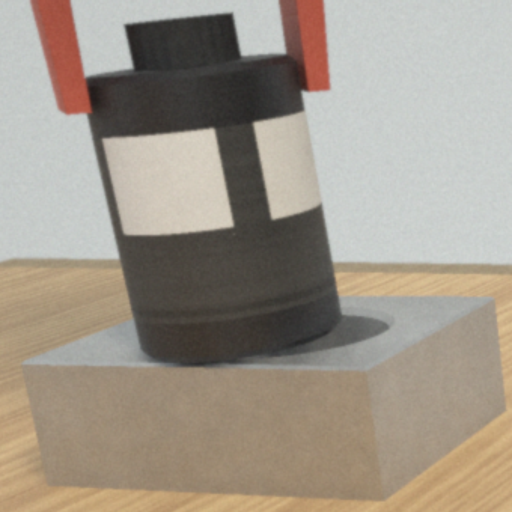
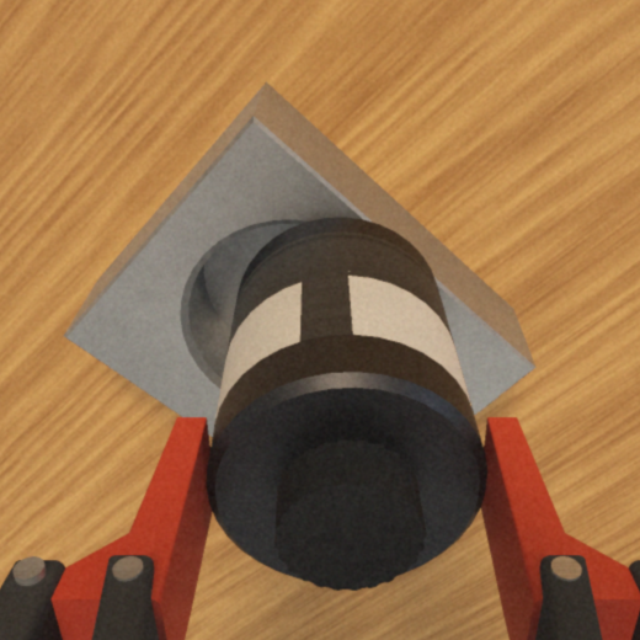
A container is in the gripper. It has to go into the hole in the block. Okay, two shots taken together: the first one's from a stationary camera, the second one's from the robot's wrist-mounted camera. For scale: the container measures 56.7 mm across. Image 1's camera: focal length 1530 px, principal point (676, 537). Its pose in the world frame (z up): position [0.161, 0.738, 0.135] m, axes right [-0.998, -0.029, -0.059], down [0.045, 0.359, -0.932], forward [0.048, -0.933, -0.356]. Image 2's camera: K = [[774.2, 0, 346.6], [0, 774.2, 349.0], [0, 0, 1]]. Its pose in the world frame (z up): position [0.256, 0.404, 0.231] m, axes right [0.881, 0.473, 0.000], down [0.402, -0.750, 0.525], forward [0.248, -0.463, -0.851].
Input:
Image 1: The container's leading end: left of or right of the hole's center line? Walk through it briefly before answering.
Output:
Leading end at (244, 338), hole at (285, 331)
Gap along the axis ≈ 1.2 mm
Pushed straight in, it lands at (244, 342)
Its miss has a component of 42.1 px left
Scale that way ≈ 3.54 px/mm
Offset = 42.1 / 3.54 = 11.9 mm
Answer: left
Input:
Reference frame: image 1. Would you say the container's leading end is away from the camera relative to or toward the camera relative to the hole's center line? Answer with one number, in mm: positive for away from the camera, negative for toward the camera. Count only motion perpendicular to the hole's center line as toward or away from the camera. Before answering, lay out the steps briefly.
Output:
Image 1: leading end at (244, 338), hole at (285, 331)
Image 2: leading end at (338, 308), hole at (292, 324)
Let g be the gap along the axis, d the offset away from image 1's camera, and s the offset to the right in image 1
s ≈ -11.9 mm
In image 1 it looks -0.6 mm out along the axis: 0.98 g + 0.21 d = -0.6
In image 2 it looks -6.1 mm out along the axis: 0.5 g + 0.86 d - 0.04 s = -6.1
Solving: g = 1.2 mm, d = -8.3 mm
Answer: -8.3
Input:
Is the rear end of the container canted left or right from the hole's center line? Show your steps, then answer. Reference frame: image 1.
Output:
Leading end at (244, 338)
50 mm back along its center line: (207, 161)
If it were straight, that would be at (215, 160)
The difference has a component of 7.1 px left
At about 3.76 px/mm, that's 7.1 / 3.76 = 1.9 mm
Its rear end leans asin(1.9 / 50) = 2° that way, so its leading end points right
Answer: left
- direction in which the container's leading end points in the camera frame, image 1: [0.10, 0.93, 0.36]
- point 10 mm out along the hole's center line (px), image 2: (290, 342)
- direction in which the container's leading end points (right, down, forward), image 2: [-0.04, -0.54, 0.84]
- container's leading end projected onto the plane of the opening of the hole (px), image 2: (338, 306)
